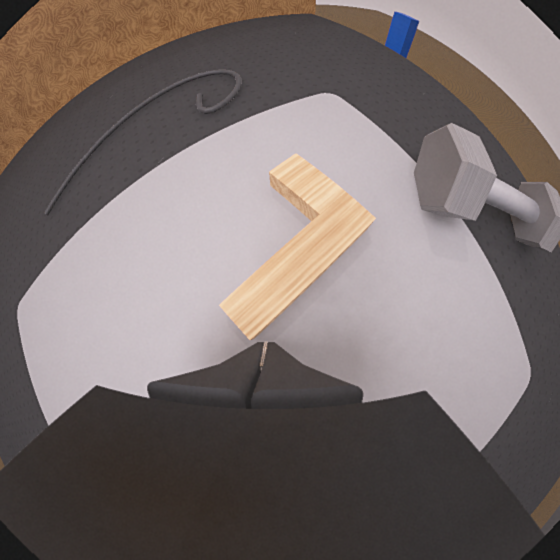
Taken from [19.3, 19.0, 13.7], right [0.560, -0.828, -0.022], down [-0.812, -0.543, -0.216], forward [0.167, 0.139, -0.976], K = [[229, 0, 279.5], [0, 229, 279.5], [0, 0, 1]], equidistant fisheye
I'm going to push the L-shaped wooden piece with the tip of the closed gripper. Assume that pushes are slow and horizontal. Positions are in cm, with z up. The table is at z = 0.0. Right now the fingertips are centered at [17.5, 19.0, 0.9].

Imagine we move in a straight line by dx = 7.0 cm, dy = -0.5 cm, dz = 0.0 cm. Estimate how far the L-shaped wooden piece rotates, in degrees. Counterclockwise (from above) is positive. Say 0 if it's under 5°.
0
